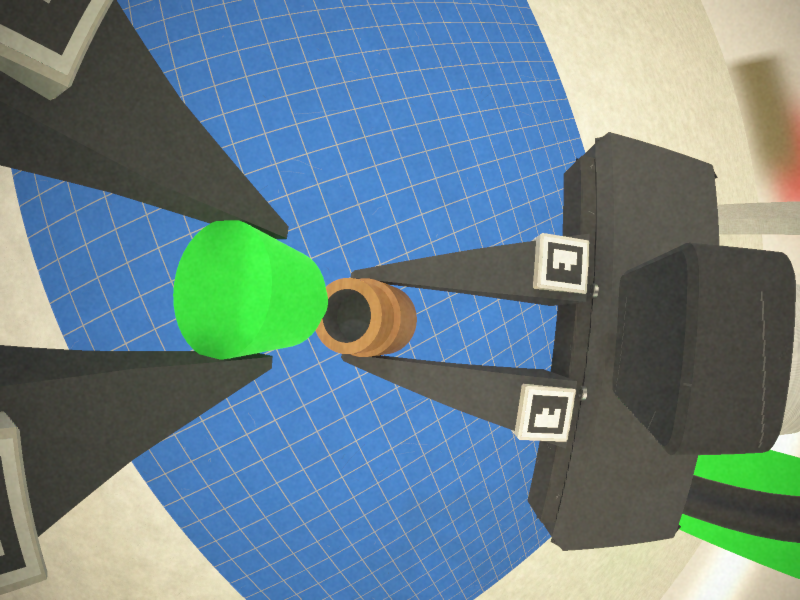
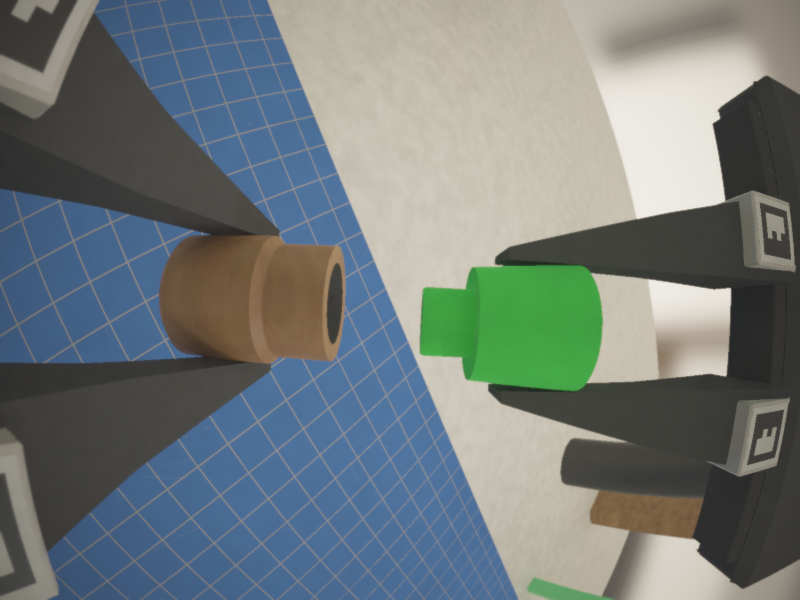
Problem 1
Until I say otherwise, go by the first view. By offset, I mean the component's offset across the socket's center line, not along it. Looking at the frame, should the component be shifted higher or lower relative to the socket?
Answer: Lower
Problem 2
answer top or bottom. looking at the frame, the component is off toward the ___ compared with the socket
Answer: top
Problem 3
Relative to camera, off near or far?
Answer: Far
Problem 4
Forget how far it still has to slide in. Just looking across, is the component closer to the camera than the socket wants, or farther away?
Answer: farther away
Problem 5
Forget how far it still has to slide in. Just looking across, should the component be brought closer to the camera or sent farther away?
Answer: closer
